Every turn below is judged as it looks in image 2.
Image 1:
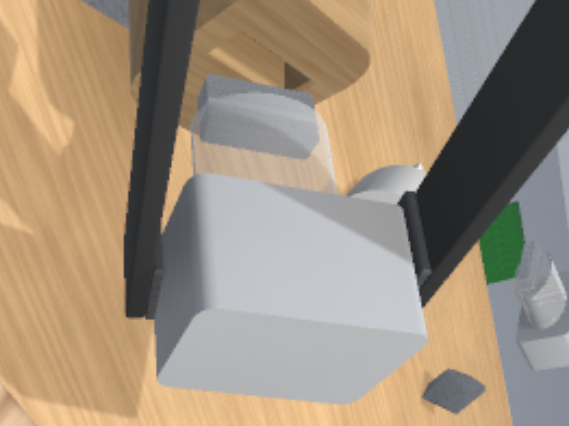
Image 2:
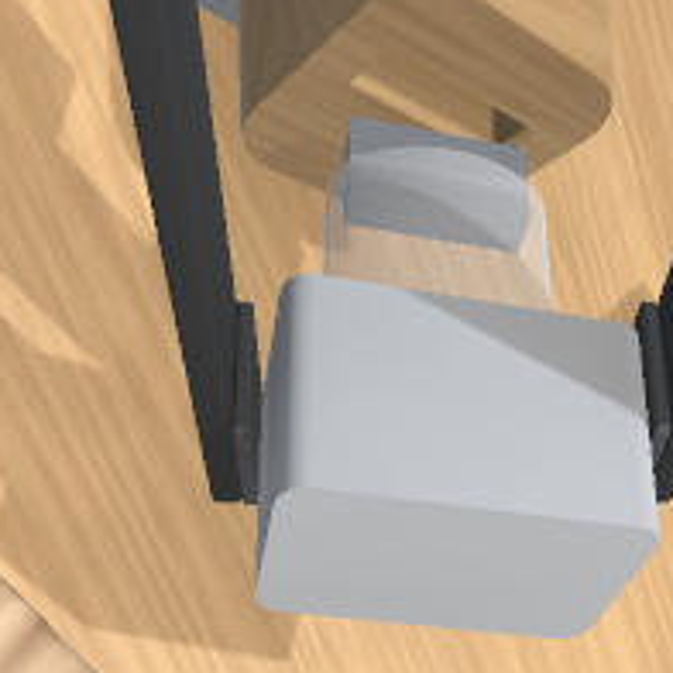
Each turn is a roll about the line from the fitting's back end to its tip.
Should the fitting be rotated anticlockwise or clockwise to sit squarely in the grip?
Anticlockwise
